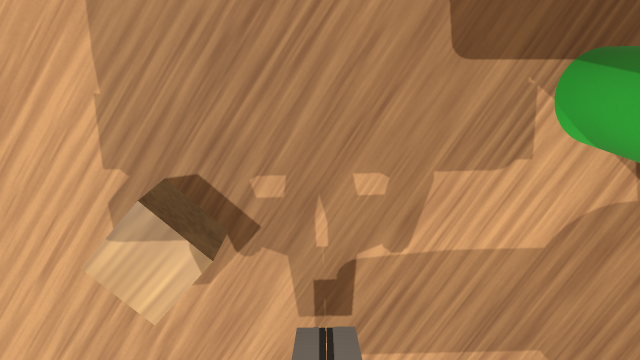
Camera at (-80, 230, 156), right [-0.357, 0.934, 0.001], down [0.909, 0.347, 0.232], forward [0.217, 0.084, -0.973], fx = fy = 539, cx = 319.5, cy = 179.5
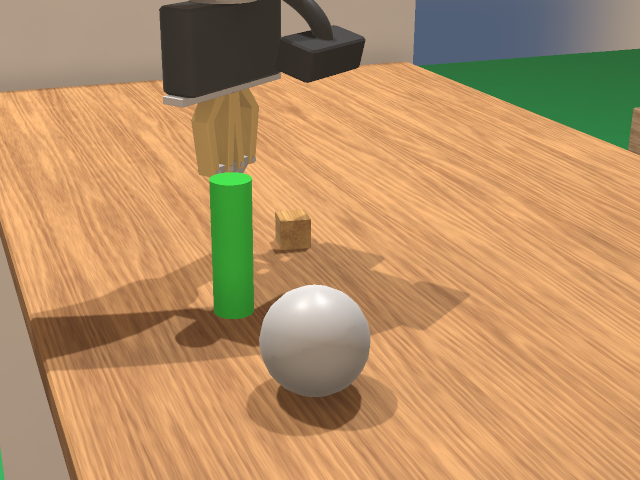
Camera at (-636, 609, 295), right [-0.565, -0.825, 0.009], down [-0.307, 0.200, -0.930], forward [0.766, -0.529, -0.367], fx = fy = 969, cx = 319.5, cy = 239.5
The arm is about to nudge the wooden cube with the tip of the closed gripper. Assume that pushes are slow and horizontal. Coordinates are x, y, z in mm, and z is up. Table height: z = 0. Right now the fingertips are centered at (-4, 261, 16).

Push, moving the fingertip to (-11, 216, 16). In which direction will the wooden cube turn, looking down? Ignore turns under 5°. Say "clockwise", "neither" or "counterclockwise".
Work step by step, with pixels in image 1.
The push goes from (326, 346) to (184, 273).
In image 1, it goes mostly left.
The center of mass is at (160, 248). Projected to the push's height, it's at (155, 253).
The push's line passes through the center of mass.
Pushing left, through the center of mass, slides it with almost no turn.
Answer: neither
